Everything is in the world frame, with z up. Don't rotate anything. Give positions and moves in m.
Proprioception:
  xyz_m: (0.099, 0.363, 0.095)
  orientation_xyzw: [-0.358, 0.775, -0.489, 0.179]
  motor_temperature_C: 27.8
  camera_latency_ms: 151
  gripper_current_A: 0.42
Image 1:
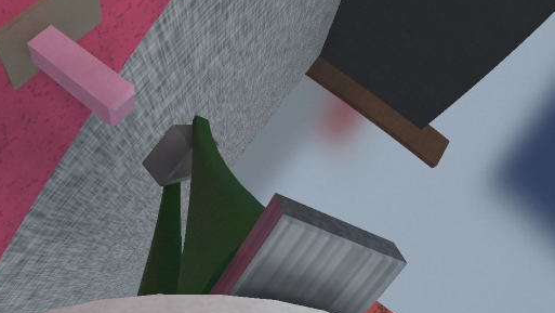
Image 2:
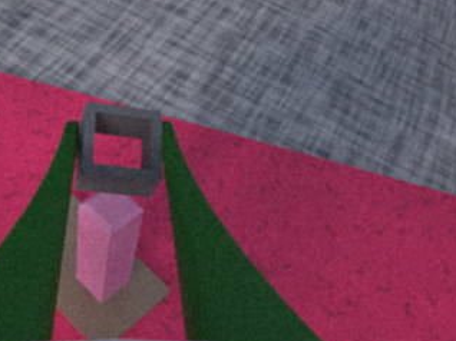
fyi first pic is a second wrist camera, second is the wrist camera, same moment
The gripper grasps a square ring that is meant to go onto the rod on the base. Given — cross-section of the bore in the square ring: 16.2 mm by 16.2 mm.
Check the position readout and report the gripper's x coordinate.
0.099
